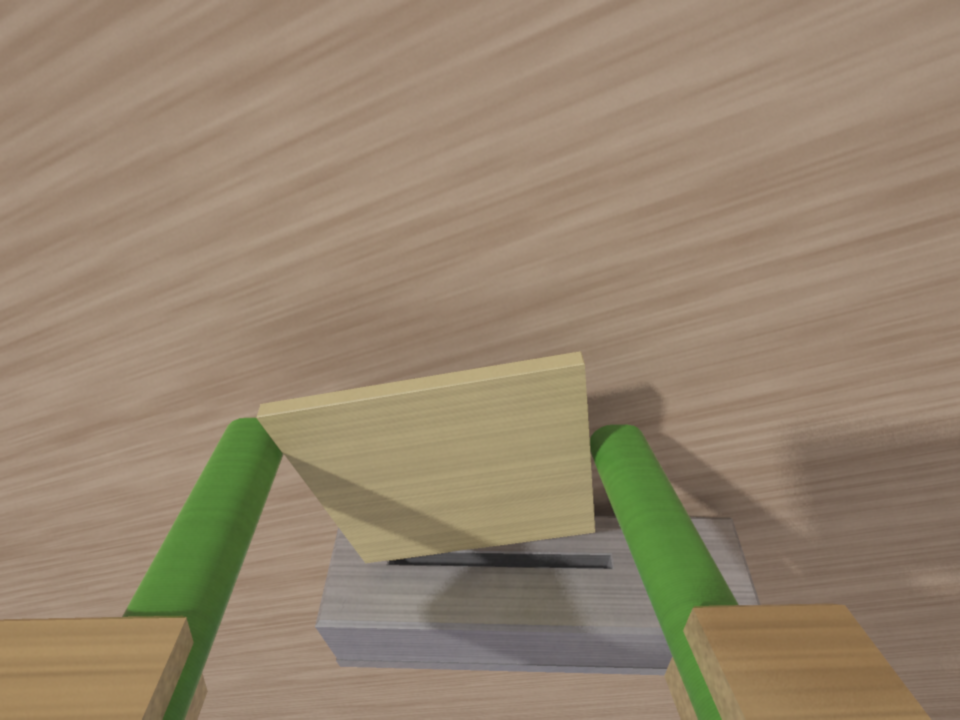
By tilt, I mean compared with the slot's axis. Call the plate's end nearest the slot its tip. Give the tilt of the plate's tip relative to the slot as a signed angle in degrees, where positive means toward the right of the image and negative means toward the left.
+9°
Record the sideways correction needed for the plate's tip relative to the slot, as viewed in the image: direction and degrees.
Left, 9°
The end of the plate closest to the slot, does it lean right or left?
It leans right.
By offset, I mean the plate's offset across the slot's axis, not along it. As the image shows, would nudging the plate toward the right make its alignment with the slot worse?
No
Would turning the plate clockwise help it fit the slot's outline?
Yes.
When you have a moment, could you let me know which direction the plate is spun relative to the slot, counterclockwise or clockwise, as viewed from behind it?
Counterclockwise
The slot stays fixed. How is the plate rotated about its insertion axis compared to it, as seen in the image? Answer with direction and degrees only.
counterclockwise 5 degrees
